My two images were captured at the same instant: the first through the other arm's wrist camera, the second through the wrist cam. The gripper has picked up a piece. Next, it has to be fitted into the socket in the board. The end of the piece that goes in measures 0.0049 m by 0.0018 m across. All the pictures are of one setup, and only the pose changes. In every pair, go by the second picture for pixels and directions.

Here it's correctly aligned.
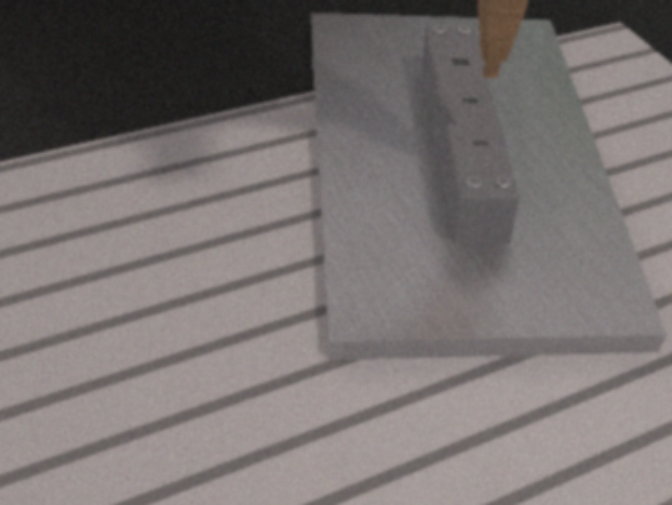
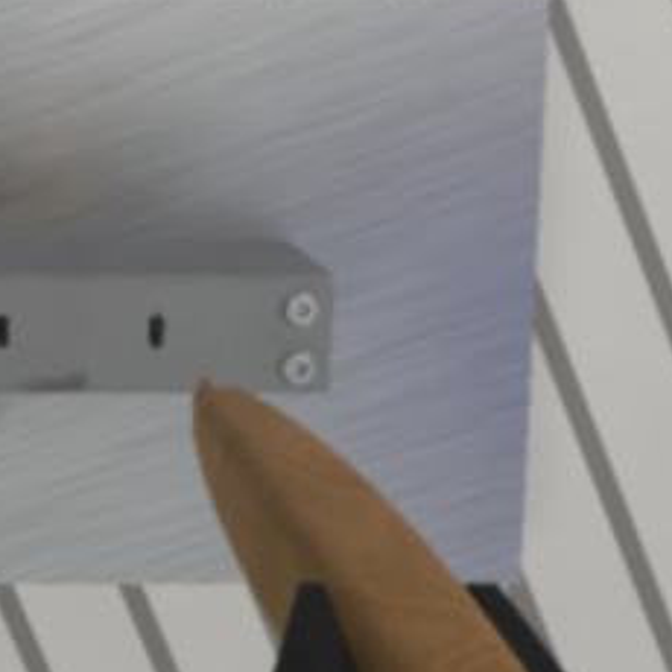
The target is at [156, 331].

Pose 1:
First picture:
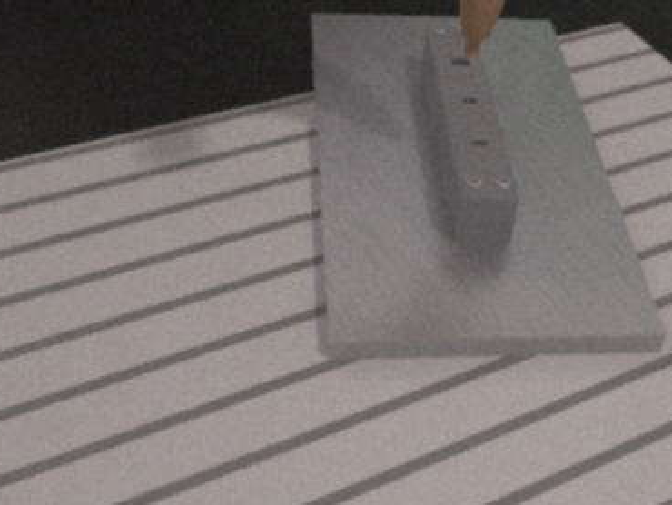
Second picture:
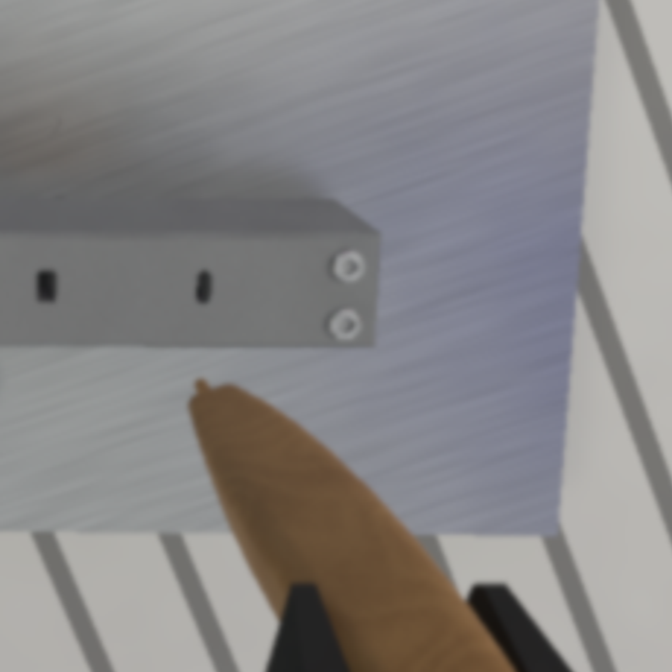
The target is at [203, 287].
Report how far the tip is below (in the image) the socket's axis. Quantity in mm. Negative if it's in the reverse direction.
5.1
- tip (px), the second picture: [203, 394]
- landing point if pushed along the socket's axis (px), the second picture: [154, 319]
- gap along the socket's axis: 25.7 mm
